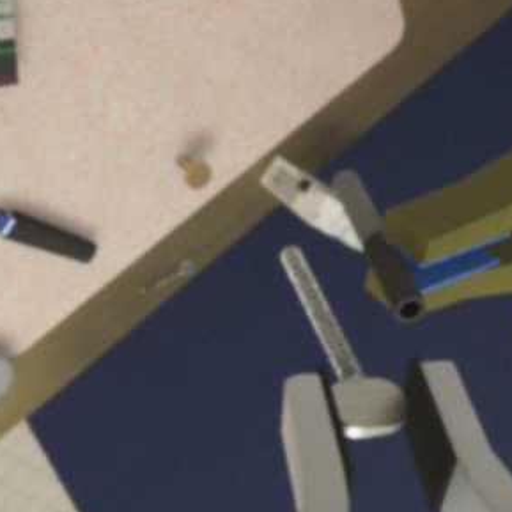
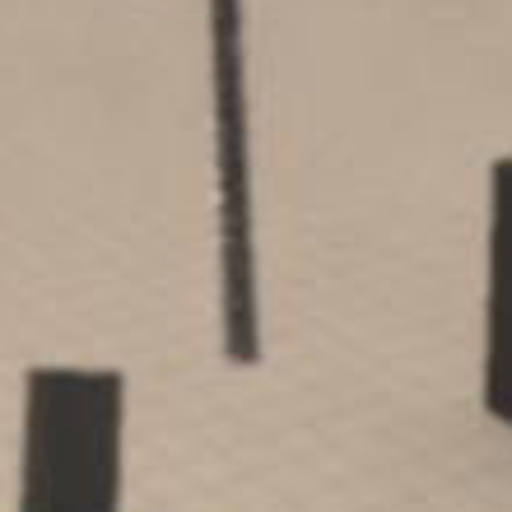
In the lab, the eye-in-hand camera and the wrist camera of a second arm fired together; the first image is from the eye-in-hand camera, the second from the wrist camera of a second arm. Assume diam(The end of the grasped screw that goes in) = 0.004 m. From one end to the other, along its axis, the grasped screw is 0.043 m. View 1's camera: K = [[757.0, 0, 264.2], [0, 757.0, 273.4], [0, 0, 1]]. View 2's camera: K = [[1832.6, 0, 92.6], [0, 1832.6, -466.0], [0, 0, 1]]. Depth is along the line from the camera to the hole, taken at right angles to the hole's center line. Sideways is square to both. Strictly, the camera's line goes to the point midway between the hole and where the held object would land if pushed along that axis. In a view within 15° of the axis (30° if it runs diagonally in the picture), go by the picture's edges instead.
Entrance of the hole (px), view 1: [410, 310]
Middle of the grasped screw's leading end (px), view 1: [290, 253]
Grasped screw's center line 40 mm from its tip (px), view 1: [370, 413]
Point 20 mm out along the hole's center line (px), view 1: [443, 375]
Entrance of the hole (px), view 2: [75, 368]
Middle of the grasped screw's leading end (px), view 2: [242, 365]
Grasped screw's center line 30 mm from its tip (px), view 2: [226, 21]
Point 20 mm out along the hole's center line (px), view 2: [86, 93]
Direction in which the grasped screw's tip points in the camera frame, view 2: [0.03, 0.96, -0.29]
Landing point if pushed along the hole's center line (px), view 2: [241, 378]
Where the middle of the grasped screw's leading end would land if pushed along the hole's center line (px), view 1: [289, 250]
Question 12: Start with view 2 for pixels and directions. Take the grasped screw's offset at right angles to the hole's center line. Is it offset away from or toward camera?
Away
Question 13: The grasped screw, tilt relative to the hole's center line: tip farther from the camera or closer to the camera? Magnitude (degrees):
Farther, 8°
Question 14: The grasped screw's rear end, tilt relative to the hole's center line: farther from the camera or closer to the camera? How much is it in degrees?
Closer, 8°
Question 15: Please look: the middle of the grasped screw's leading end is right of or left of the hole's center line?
Right
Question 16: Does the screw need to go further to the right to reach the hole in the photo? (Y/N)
N
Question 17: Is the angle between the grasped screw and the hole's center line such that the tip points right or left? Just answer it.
Right
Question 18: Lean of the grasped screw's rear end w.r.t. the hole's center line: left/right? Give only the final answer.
Left
